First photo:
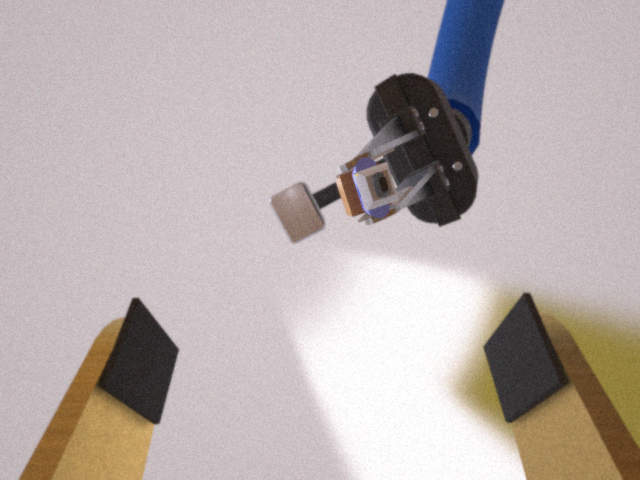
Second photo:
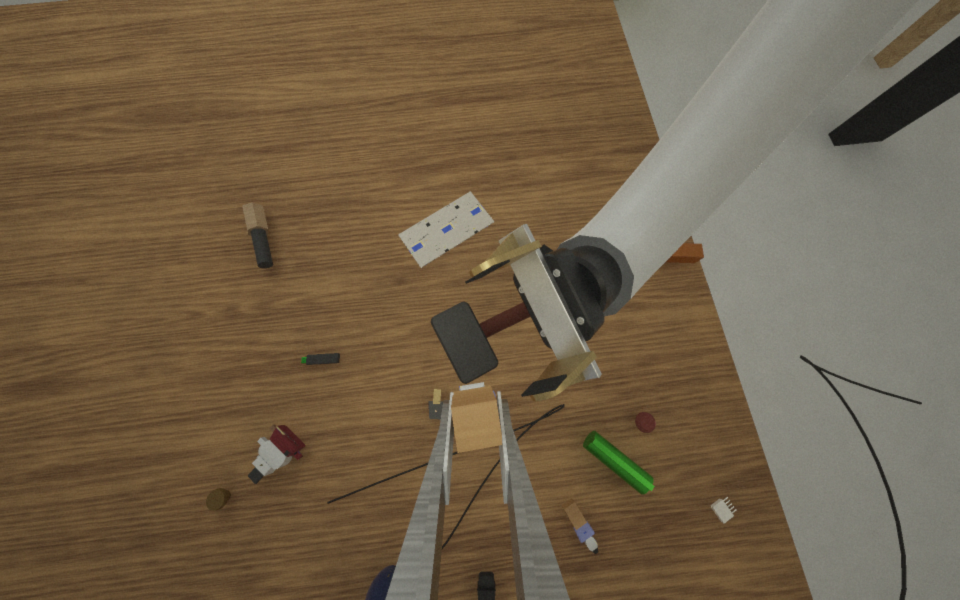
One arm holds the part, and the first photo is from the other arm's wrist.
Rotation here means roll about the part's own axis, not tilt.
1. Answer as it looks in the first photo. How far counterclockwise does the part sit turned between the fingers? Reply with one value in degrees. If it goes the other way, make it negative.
-8.4
